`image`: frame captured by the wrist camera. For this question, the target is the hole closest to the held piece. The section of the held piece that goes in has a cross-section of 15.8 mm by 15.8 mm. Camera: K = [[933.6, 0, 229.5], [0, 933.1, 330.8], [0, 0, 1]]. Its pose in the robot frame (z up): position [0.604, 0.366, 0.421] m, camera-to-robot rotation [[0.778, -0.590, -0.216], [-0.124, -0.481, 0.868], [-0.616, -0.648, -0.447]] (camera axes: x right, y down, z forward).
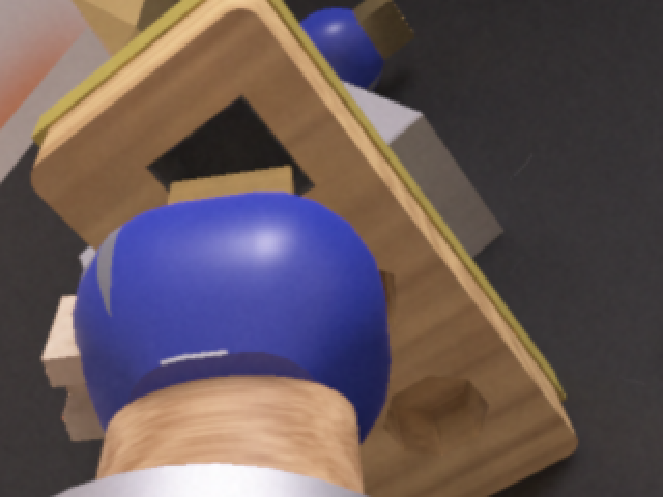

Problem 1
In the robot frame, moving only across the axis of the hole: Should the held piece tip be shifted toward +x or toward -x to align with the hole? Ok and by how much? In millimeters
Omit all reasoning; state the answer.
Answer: 0 mm
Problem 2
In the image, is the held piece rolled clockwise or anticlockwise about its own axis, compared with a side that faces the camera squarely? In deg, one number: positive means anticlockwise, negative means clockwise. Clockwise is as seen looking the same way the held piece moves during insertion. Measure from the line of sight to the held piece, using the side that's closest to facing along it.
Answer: 12.4
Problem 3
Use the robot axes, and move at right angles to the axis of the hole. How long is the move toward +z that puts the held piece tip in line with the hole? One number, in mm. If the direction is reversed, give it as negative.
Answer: 2
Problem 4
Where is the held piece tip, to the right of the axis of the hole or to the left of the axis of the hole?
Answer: right
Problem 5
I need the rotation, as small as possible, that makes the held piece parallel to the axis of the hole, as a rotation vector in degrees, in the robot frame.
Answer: [0, 0, 3]
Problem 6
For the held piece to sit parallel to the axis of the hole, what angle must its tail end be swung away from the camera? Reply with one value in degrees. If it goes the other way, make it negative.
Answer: -1.3
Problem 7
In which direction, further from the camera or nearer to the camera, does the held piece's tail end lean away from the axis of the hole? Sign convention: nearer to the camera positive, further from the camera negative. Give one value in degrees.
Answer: -1.3
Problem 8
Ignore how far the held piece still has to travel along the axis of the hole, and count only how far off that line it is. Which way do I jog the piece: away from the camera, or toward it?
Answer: toward
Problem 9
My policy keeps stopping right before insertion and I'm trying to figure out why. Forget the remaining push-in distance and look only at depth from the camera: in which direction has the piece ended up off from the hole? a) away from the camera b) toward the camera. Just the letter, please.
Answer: a
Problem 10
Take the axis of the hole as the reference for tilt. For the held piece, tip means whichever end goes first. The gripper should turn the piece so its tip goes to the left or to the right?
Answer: So the tip goes to the left.
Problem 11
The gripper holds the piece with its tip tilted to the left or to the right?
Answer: The tip is tilted to the right.
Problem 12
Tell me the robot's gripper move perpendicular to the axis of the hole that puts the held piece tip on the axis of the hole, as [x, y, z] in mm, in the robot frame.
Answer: [0.1, 0.0, 2.2]
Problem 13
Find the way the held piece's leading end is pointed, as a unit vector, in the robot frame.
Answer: [0.20, 0.98, 0.00]
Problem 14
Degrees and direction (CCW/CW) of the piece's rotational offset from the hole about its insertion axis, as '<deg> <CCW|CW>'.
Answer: 28.1 CW
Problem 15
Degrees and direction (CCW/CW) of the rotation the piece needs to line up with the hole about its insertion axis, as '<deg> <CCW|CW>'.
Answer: 28.1 CCW
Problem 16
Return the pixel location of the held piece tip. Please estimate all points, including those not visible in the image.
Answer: (240, 224)
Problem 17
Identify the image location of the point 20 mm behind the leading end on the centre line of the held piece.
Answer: (236, 307)
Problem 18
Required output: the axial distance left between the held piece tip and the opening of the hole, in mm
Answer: 11
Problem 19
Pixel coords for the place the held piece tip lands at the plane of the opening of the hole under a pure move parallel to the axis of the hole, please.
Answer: (239, 188)
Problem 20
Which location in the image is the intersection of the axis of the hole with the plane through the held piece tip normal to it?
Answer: (231, 212)
